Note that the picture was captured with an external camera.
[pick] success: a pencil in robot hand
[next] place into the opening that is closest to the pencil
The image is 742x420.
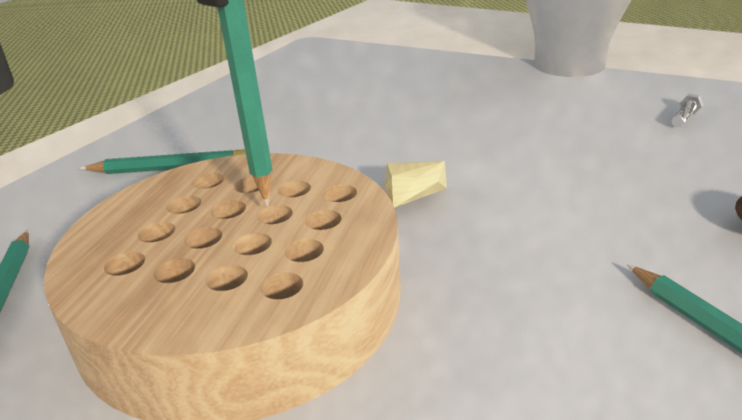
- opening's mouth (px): (274, 214)
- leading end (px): (267, 205)
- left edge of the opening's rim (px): (256, 217)
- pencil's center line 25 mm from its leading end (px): (258, 155)
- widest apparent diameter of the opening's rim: 36 px
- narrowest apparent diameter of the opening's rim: 19 px
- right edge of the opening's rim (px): (292, 211)
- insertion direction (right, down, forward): [0.06, 0.85, 0.53]
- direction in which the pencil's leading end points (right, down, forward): [0.07, 0.85, 0.52]
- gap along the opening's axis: 6.2 mm
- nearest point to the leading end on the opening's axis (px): (272, 202)
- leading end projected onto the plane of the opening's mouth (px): (269, 217)
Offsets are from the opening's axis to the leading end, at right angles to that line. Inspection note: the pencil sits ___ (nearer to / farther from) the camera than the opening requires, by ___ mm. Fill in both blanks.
Nearer to, 1.9 mm
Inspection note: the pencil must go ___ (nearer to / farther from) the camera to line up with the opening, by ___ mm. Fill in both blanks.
Farther from, 1.9 mm
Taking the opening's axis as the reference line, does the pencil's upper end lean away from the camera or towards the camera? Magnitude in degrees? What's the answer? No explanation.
0°
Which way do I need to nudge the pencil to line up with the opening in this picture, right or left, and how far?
Right, 2.6 mm
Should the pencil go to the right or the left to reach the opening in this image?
The right
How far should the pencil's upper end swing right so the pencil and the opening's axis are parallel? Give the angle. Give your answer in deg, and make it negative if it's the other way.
0
